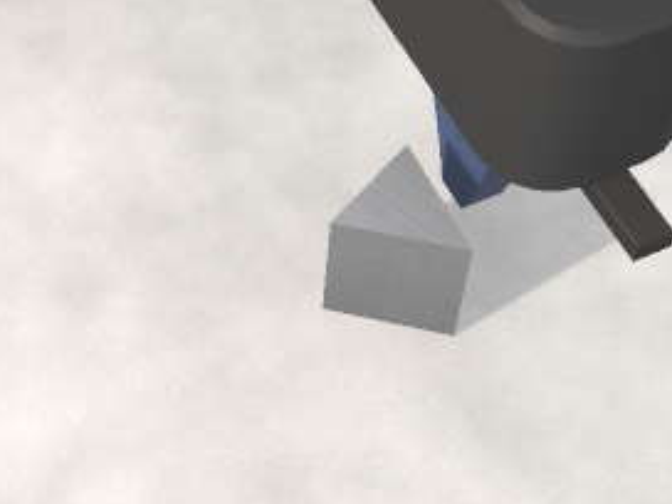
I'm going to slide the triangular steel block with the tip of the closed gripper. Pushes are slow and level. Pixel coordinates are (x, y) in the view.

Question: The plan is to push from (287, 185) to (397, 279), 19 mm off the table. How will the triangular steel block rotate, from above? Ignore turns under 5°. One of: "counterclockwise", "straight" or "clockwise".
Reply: counterclockwise
